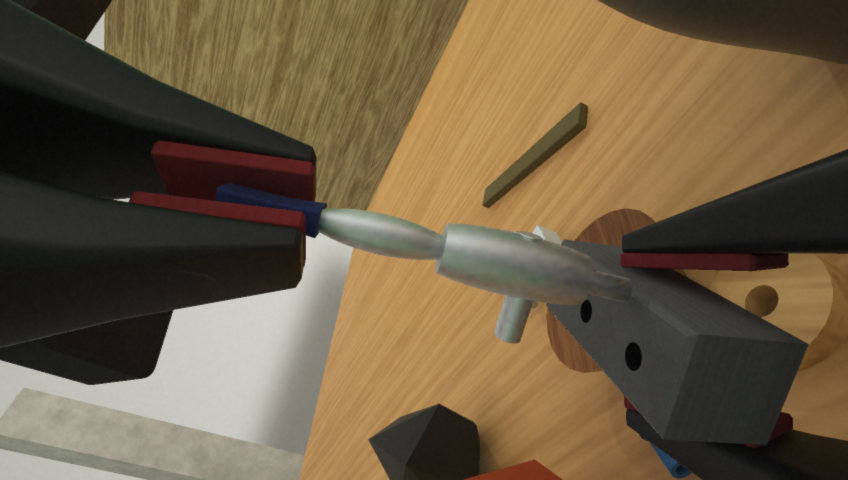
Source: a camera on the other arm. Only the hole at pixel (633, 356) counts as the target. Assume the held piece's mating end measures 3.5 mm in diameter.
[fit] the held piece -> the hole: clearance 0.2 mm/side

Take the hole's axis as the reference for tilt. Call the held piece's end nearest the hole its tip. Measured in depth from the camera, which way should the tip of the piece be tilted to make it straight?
Away from the camera
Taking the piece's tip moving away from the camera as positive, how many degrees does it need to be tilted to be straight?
4°
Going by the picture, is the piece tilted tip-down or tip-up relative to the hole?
tip-down
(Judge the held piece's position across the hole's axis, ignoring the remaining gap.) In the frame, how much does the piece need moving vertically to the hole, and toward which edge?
9 mm, toward the bottom edge
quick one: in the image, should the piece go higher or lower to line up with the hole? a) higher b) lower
b
